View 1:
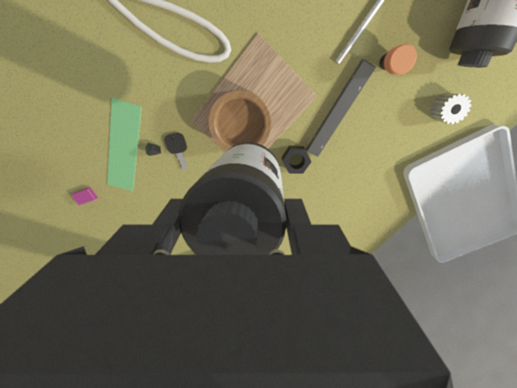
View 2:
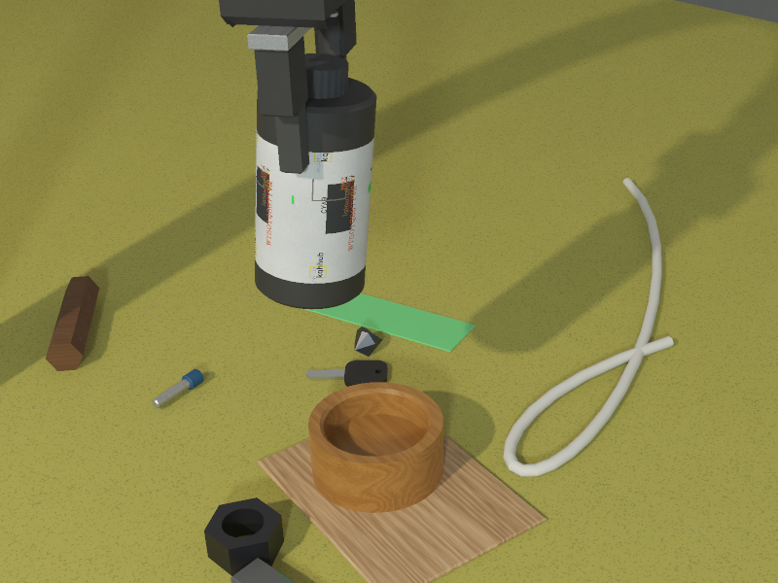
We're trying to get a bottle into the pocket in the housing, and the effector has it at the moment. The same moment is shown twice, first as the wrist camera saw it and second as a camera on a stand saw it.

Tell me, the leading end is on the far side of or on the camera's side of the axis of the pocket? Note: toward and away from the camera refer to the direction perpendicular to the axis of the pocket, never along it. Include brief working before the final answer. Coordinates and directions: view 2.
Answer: Leading end at [309, 284], pocket at [375, 420]
Gap along the axis ≈ 84.2 mm
Pushed straight in, it lands at [321, 429]
Its miss has a component of 4.9 px towards the camera
Scale that way ≈ 1.19 px/mm
Offset = 4.9 / 1.19 = 4.1 mm
=> camera's side

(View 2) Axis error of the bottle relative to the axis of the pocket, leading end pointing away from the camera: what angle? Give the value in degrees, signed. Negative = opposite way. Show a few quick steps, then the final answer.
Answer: If it were straight, the bottle would be seen about 61° from end-on
It's seen about 62° from end-on
Its tail end leans 62 - 61 = 1° away from the camera, so its leading end points towards the camera
=> -1

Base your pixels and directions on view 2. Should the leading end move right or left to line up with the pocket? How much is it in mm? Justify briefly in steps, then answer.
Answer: Leading end at [309, 284], pocket at [375, 420]
Gap along the axis ≈ 84.2 mm
Pushed straight in, it lands at [321, 429]
Its miss has a component of 55.1 px left
Scale that way ≈ 1.97 px/mm
Offset = 55.1 / 1.97 = 28.0 mm
=> right, 28.0 mm

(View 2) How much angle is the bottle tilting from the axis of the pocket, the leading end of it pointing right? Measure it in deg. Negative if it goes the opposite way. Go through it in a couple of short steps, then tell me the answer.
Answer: Leading end at [309, 284]
50 mm back along its center line: [313, 185]
If it were straight, that would be at [302, 187]
The difference has a component of 11.5 px right
At about 2.25 px/mm, that's 11.5 / 2.25 = 5.1 mm
Its tail end leans asin(5.1 / 50) = 6° that way, so its leading end points left
=> -6
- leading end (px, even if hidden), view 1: [249, 172]
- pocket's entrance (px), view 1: [240, 124]
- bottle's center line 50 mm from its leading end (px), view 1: [242, 193]
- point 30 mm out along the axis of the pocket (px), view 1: [238, 129]
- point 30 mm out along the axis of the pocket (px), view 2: [373, 372]
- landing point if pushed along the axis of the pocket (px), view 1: [251, 147]

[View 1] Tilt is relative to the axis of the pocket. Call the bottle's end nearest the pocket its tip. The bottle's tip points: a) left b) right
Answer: b

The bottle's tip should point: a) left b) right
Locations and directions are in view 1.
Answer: a

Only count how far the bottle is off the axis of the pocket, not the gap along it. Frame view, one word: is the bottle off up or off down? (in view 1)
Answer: down
